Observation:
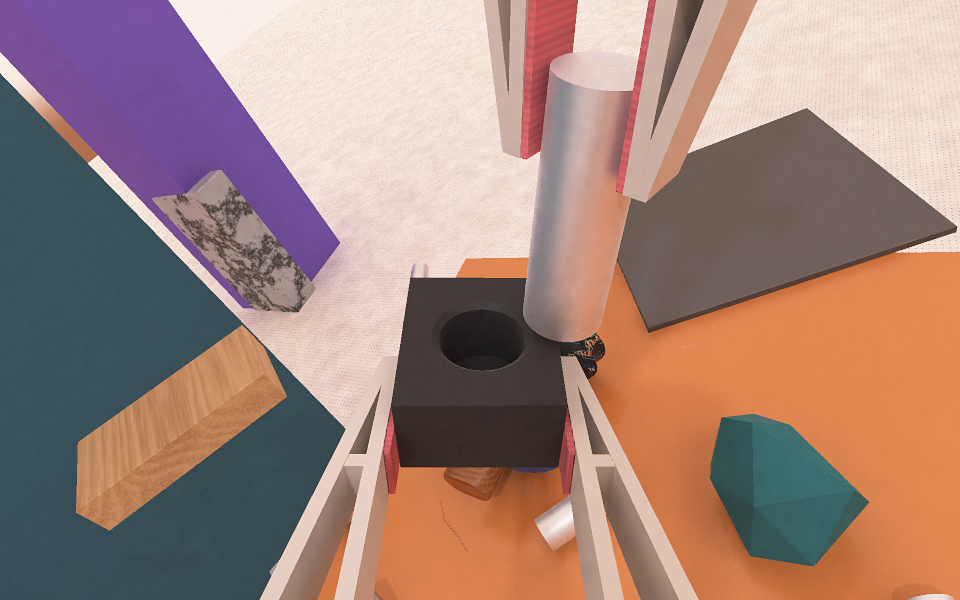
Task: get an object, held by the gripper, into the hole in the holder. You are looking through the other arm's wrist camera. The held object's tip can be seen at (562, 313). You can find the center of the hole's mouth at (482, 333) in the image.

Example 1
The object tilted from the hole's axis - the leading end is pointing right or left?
left
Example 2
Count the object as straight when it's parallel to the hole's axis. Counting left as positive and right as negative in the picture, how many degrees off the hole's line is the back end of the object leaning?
-2°
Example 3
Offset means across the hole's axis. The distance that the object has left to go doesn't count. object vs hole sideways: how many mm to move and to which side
13.2 mm, left
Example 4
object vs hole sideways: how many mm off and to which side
13.2 mm, right
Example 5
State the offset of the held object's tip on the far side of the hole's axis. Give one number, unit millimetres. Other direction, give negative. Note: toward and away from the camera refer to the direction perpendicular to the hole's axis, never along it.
4.4
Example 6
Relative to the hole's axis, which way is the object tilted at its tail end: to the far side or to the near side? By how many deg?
1° to the near side
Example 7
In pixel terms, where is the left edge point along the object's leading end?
(522, 310)
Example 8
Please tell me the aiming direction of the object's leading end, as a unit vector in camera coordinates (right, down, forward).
[-0.03, 0.75, 0.66]
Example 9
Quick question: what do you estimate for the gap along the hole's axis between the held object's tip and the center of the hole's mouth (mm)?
1.8
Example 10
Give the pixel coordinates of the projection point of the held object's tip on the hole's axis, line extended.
(482, 325)
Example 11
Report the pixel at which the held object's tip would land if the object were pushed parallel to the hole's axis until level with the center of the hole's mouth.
(561, 321)
